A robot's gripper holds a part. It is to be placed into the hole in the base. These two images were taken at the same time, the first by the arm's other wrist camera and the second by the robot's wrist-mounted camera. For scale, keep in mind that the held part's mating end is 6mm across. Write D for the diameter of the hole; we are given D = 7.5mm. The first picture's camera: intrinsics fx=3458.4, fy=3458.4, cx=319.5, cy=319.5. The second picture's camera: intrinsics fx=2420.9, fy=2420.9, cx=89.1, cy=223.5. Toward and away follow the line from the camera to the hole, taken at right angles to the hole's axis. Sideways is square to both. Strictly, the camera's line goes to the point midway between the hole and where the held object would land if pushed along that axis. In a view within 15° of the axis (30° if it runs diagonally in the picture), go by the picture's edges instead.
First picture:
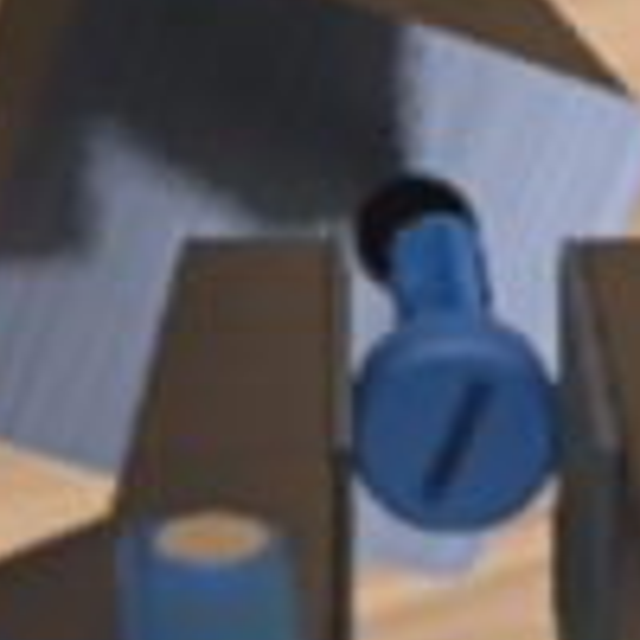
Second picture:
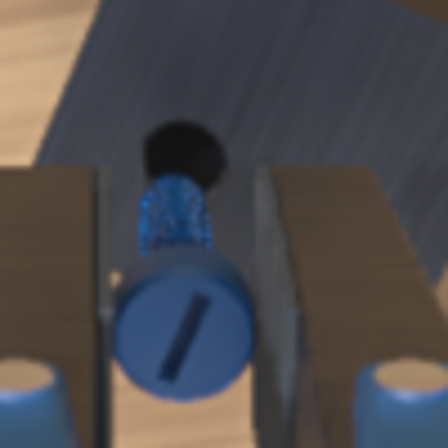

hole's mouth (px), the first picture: [415, 235]
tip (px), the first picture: [438, 259]
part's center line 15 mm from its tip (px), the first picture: [446, 346]
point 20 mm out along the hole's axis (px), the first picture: [473, 338]
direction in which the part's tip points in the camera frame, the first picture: [0.00, -0.35, 0.94]
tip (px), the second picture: [171, 206]
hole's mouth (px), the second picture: [182, 162]
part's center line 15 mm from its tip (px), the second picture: [177, 269]
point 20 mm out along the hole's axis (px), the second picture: [156, 246]
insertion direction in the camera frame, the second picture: [0.14, -0.37, 0.92]
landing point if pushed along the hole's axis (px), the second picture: [182, 173]
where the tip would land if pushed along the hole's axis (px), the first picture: [415, 219]

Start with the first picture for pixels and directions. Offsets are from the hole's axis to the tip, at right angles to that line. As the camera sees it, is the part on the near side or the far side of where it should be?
the near side

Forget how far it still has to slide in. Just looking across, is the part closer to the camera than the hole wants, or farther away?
closer

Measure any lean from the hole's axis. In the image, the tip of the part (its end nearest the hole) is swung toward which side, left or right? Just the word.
right

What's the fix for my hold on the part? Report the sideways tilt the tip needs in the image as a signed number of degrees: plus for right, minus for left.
-8°

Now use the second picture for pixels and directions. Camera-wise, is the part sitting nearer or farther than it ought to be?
farther

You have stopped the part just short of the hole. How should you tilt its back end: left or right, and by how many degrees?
Left, 8°

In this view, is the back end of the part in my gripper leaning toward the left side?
No
